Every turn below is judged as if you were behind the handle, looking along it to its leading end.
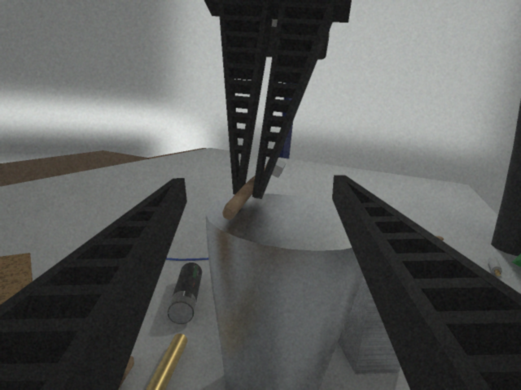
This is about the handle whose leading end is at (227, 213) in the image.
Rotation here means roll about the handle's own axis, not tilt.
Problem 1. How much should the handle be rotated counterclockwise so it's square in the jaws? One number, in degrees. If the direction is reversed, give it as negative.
-18
